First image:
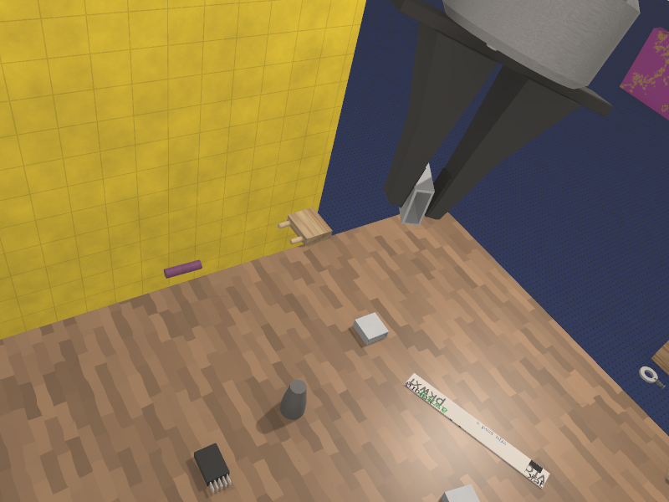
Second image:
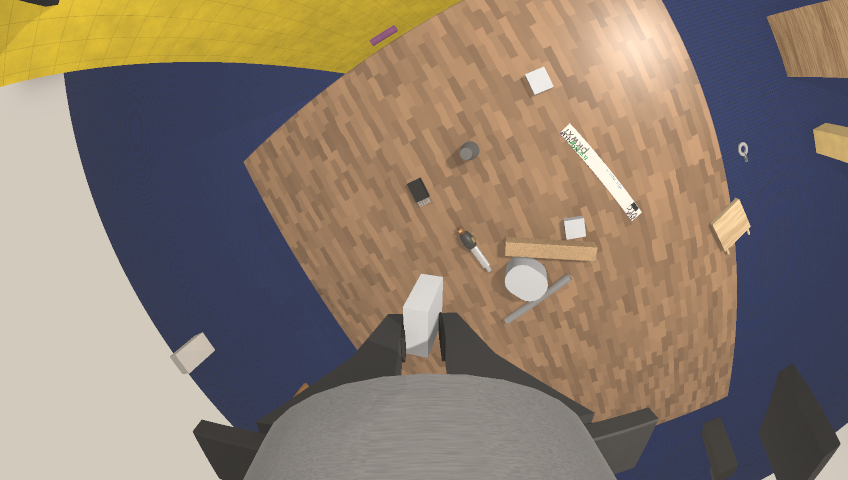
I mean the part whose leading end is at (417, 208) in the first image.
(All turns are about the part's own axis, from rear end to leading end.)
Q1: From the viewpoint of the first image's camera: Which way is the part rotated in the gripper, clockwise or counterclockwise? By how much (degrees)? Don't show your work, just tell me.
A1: counterclockwise, 17.3 degrees
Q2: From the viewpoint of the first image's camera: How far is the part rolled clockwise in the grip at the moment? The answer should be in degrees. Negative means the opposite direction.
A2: -17.3
